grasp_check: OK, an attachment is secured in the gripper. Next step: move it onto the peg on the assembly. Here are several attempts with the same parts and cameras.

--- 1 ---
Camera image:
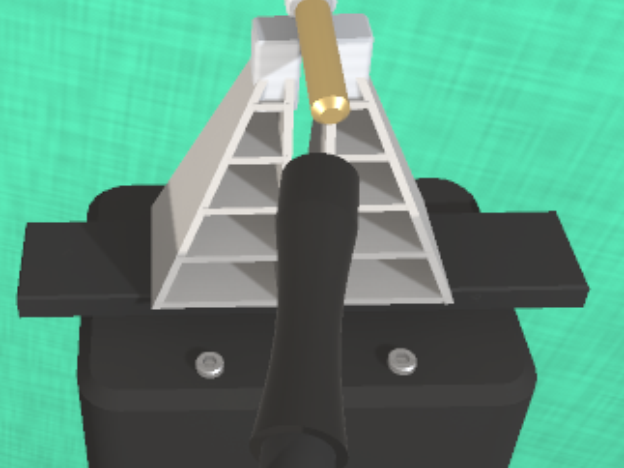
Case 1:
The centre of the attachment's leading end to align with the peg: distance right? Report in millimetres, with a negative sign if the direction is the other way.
+3.0
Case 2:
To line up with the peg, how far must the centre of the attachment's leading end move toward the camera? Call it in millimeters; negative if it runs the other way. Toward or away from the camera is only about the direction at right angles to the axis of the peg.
+0.9
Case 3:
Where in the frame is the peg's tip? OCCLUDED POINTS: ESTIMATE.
[331, 116]
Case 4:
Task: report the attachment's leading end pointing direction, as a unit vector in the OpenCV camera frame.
[0.19, -0.68, 0.71]

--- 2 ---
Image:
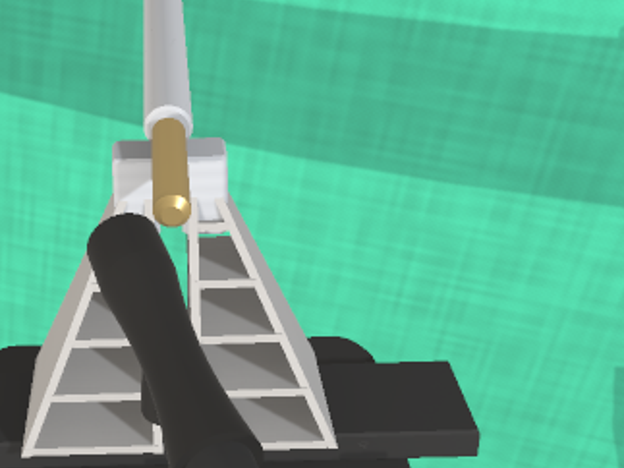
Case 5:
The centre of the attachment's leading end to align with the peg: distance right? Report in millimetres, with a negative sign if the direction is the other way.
+7.1
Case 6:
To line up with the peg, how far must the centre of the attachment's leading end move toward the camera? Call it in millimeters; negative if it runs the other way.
+2.2
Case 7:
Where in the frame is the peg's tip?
[172, 216]
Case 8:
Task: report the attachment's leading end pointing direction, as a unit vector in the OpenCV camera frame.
[-0.26, -0.50, 0.83]

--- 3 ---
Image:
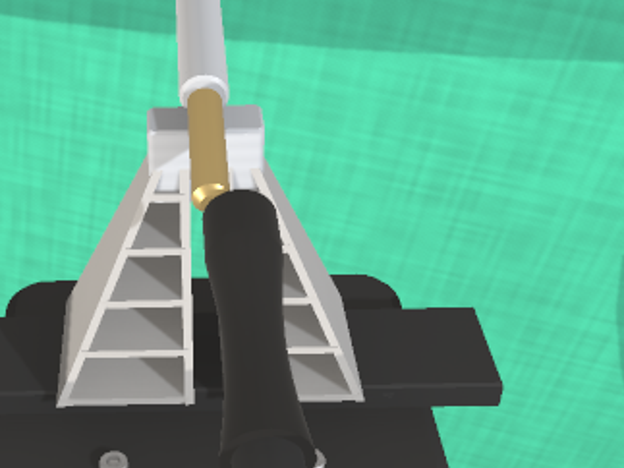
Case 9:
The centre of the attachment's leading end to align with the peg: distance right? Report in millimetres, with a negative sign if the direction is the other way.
-3.7
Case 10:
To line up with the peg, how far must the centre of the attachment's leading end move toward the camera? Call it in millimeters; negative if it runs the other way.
+1.5
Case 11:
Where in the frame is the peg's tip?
[211, 204]
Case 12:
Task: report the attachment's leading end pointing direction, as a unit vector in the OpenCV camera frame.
[0.01, -0.57, 0.82]

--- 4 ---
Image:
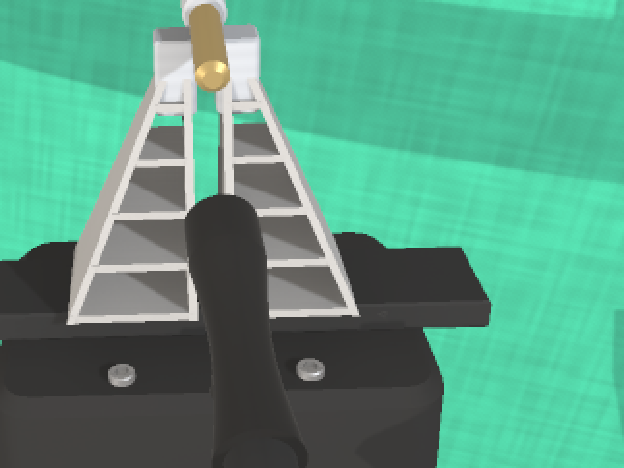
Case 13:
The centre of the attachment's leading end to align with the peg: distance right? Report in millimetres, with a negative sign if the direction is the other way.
+1.4
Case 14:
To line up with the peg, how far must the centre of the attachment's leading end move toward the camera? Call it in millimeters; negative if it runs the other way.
+10.5
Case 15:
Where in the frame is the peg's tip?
[213, 79]
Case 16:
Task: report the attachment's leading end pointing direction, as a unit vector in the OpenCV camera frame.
[-0.03, -0.55, 0.83]

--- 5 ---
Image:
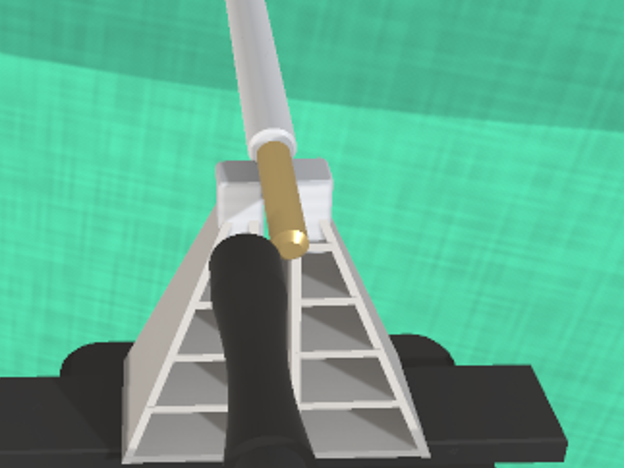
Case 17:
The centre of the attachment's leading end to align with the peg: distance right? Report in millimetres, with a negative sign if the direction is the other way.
+6.8
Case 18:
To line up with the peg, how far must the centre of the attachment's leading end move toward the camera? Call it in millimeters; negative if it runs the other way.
+0.5
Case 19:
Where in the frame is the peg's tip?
[291, 250]
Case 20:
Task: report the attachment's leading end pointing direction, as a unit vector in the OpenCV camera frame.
[0.03, -0.44, 0.90]

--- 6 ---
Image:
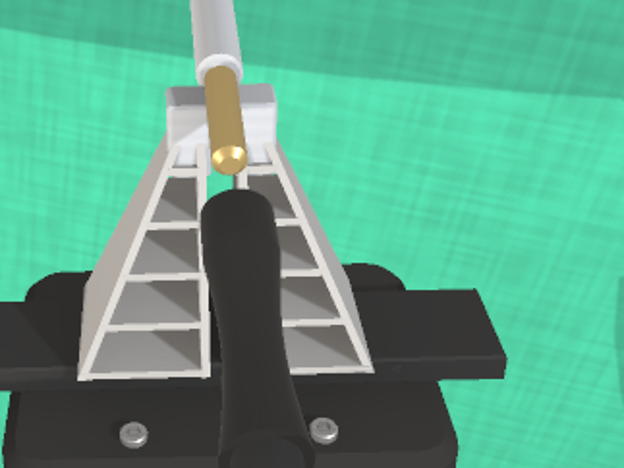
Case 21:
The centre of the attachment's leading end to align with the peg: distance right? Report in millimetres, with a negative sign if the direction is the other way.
-0.1
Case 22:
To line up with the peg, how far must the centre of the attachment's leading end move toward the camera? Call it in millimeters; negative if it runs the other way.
+0.1
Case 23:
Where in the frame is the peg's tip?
[230, 165]
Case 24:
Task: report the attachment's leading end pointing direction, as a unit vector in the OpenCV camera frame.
[0.01, -0.57, 0.82]

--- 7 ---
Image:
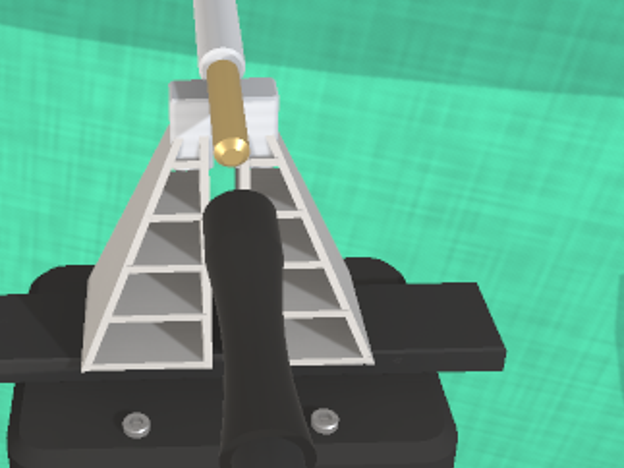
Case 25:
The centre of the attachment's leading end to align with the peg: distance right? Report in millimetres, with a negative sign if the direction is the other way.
0.0
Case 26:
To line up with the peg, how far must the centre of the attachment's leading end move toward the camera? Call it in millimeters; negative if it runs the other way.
0.0
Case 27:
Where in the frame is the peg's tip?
[232, 157]
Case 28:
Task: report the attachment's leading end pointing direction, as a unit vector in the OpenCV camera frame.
[0.01, -0.57, 0.82]

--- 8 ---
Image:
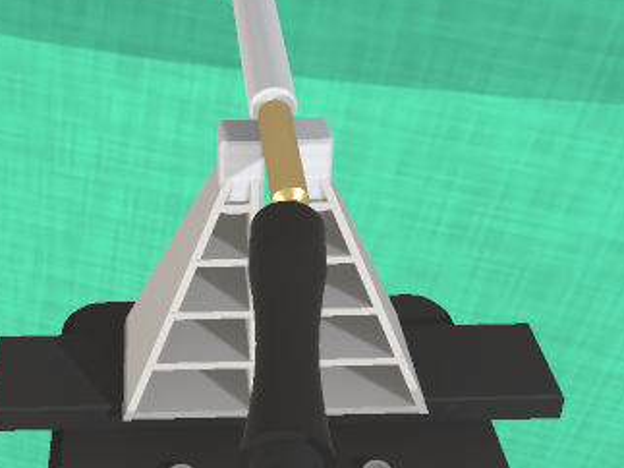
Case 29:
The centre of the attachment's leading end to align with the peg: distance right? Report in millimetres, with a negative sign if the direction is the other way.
+1.1
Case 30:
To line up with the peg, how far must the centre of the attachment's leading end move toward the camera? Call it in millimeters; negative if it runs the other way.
-0.3
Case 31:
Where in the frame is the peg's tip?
[291, 207]
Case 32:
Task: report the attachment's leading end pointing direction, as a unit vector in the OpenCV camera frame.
[0.13, -0.54, 0.83]
